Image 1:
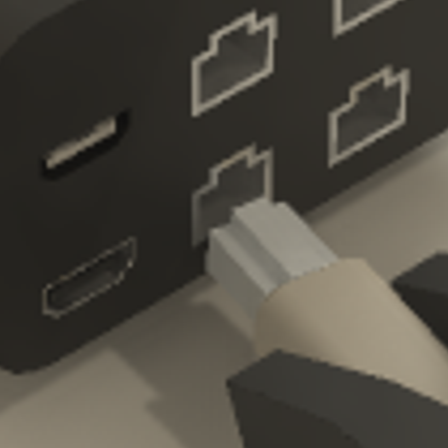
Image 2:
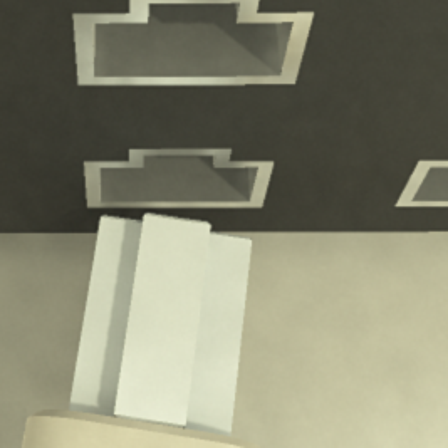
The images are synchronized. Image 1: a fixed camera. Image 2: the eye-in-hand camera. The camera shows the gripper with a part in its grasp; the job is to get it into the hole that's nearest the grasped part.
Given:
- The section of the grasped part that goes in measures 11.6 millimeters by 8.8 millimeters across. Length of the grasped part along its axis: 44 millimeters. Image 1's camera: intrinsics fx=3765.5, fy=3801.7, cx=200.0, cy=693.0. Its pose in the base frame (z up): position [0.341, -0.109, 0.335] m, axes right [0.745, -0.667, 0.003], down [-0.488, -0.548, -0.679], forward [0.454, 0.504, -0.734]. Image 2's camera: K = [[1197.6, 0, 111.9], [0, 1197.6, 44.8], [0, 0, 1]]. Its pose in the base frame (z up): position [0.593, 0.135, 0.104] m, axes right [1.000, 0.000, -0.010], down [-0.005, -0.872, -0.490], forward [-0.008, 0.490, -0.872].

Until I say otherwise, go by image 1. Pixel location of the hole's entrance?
(231, 197)

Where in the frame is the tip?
(244, 233)

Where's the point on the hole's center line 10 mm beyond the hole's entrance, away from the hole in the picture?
(283, 235)

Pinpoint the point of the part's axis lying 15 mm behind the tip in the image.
(308, 304)

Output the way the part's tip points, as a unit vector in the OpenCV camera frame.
[-0.54, -0.66, 0.52]

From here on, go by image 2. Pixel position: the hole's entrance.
(176, 184)

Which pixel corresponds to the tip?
(174, 237)

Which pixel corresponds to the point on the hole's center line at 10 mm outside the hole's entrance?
(180, 313)

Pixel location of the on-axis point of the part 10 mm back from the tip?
(157, 365)

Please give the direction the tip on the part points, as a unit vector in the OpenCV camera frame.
[0.15, -0.89, 0.42]

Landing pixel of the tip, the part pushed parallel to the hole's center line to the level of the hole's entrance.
(173, 206)

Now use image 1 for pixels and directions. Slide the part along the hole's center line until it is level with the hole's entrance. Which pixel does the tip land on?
(230, 223)

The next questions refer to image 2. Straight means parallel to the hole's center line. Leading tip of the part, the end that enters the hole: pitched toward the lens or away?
Toward the lens

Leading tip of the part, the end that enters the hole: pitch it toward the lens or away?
Away

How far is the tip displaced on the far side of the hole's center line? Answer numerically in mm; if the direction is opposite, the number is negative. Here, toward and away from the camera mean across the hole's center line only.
4.4

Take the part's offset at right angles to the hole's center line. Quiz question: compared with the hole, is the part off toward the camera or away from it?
Away from it

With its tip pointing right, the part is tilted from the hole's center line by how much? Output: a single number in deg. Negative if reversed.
9

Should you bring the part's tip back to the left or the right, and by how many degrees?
The left, 9°
